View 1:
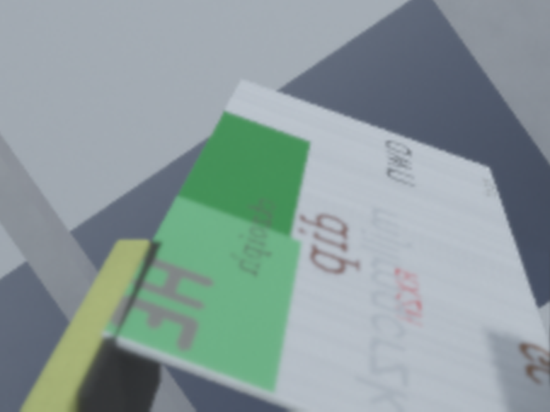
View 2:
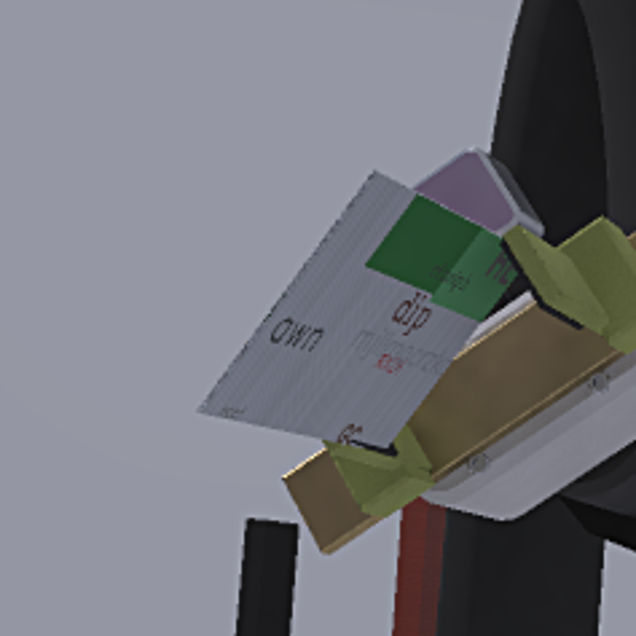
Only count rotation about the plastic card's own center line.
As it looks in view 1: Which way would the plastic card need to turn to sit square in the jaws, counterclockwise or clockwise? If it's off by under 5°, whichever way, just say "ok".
Counterclockwise
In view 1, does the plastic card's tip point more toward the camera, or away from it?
Away
